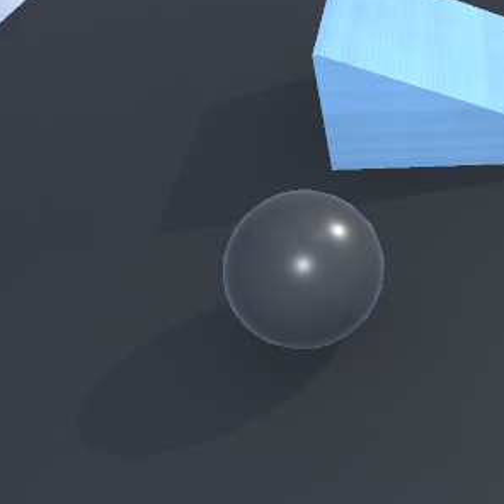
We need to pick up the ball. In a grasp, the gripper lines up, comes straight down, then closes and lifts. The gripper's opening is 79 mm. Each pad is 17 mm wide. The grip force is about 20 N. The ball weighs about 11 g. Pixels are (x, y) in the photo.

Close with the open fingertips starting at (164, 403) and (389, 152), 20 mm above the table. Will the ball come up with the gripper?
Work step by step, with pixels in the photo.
Way in: clear.
The fingers overlap it by 13 mm from their tips.
Width at the pads: 31 mm
Once gripped, the pads press on it about 10° from head-on.
Weight: about 11 g
Center of mass: (304, 269), 1 mm horizontally from the middle of where it's gripped
The pads can hold that.
Answer: Yes.
